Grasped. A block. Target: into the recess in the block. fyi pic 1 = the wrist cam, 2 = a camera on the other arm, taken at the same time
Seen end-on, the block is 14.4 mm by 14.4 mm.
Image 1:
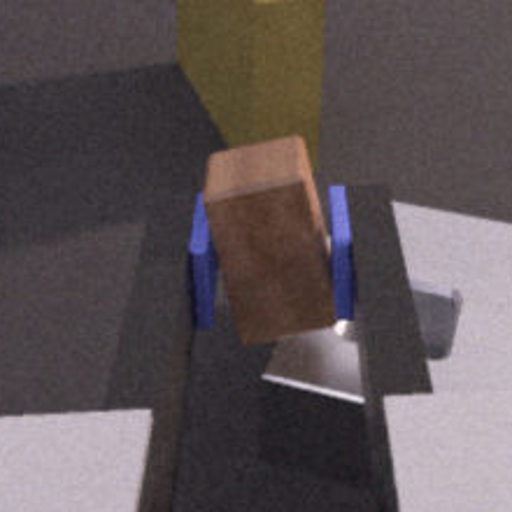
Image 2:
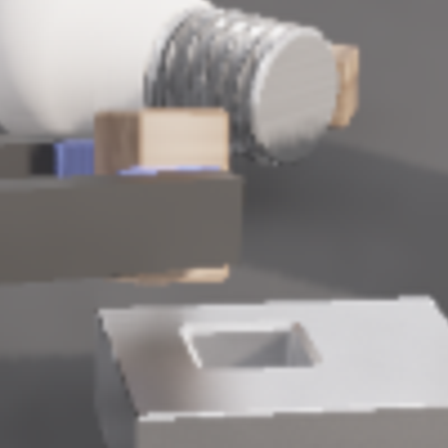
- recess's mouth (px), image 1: (400, 313)
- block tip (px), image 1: (290, 310)
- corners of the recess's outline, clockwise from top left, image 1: (363, 273), (457, 293), (442, 358), (339, 334)
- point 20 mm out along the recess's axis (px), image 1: (409, 200)
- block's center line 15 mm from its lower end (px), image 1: (267, 219)
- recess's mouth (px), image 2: (251, 344)
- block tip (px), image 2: (160, 279)
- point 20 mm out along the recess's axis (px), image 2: (256, 205)
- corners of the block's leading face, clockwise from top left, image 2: (100, 278), (179, 275), (222, 281), (141, 284)
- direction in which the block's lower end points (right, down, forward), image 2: [0.00, 0.99, 0.13]
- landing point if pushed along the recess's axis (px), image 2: (160, 310)
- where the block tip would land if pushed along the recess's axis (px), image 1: (289, 335)
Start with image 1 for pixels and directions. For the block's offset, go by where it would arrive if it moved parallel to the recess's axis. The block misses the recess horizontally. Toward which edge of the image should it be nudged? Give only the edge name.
right
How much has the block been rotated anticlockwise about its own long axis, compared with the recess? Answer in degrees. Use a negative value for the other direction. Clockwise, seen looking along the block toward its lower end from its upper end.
19
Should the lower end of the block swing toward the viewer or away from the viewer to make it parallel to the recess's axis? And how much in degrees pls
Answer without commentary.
4 degrees away
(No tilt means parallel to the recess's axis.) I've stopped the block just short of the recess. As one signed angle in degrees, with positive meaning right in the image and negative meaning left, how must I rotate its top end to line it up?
15°
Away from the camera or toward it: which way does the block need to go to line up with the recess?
away
